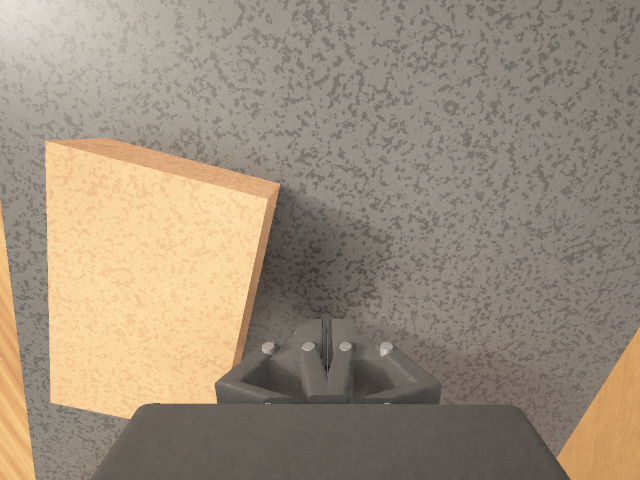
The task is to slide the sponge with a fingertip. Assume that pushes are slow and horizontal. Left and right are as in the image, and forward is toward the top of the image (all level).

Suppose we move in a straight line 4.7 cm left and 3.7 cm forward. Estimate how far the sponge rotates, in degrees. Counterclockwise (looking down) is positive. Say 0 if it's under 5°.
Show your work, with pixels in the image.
The push goes from (327, 338) to (214, 262).
In the image, it goes mostly left.
The center of mass is at (164, 293). Projected to the push's height, it's at (167, 290).
The push's line passes above the center of mass.
Pushing left, above the center of mass, turns it counterclockwise.
Answer: 22

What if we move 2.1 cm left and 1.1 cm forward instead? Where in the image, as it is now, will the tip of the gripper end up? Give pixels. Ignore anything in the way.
(278, 316)

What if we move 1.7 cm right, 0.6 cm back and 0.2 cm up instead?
(364, 352)
